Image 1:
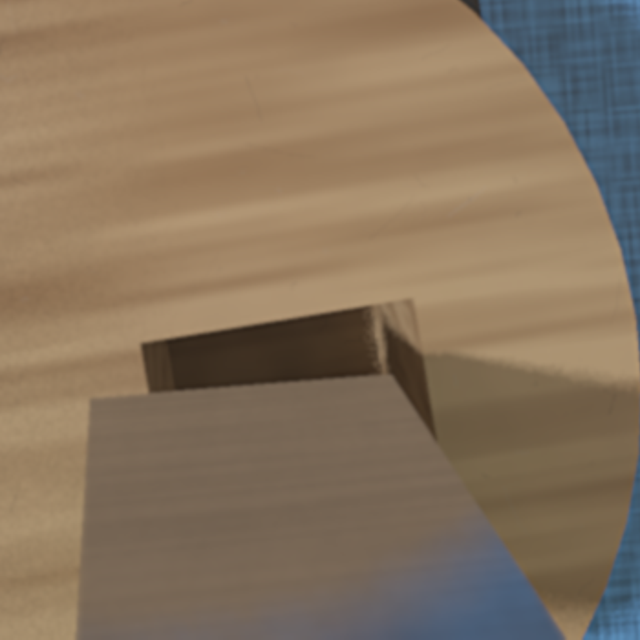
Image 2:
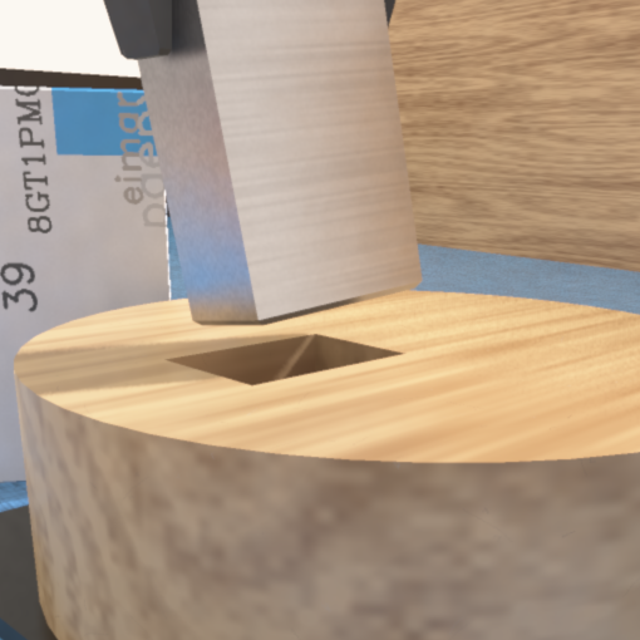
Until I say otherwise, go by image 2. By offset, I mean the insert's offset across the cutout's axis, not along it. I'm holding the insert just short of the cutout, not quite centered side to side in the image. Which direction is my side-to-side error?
Rightward.
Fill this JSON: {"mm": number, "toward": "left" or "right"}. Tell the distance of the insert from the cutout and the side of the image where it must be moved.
{"mm": 3.8, "toward": "left"}
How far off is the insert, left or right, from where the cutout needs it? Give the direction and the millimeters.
3.8 mm right
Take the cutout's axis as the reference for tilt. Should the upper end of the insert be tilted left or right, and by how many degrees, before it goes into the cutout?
Right, 10 degrees
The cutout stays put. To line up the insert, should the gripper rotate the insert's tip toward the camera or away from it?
Rotate the tip 4° away from the camera.
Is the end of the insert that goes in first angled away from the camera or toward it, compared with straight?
toward
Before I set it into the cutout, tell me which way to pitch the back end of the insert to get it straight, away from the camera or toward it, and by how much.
Toward the camera by 4°
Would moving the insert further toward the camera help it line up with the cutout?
Yes
